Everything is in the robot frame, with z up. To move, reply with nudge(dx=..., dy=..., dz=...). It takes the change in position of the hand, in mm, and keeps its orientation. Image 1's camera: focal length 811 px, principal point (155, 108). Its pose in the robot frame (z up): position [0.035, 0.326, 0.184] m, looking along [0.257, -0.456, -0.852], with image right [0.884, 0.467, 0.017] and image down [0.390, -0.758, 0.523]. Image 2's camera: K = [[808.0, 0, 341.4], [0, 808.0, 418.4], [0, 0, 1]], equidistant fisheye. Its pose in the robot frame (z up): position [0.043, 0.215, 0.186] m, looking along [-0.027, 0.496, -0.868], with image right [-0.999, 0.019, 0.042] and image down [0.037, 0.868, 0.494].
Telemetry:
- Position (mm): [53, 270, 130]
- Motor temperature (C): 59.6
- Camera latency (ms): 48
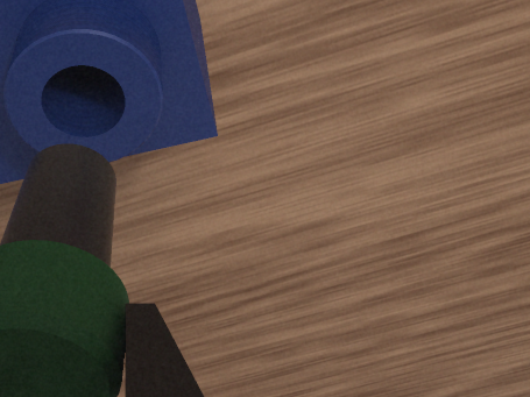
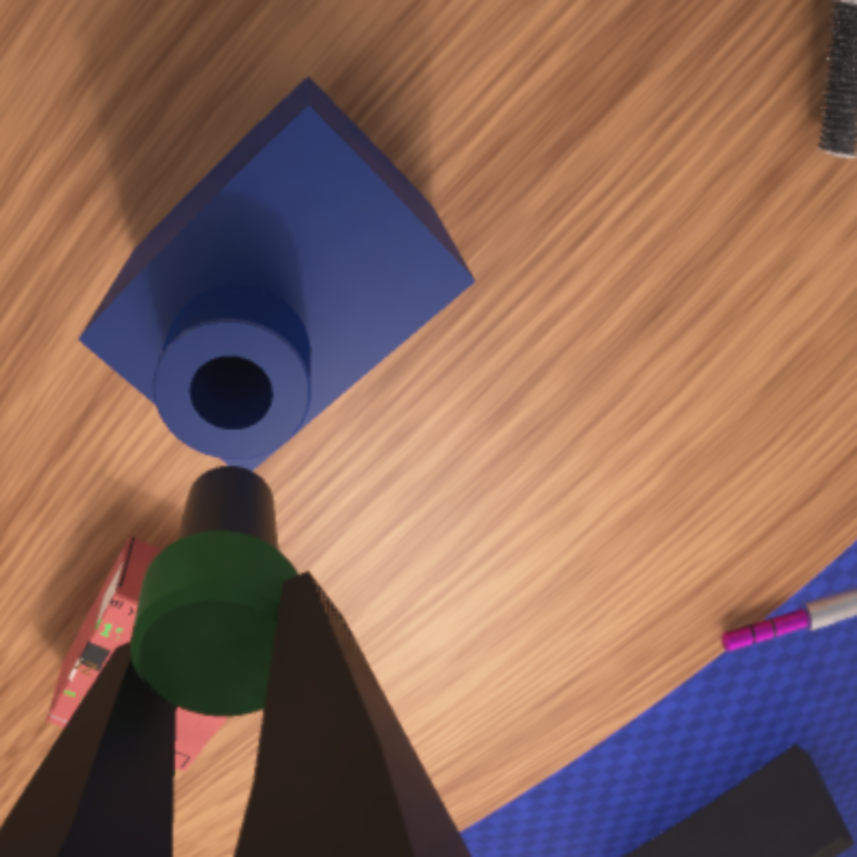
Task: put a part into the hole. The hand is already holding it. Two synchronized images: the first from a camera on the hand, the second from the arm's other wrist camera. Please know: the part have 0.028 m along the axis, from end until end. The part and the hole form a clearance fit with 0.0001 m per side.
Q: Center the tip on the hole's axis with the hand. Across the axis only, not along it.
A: nudge(dx=1, dy=-3, dz=0)
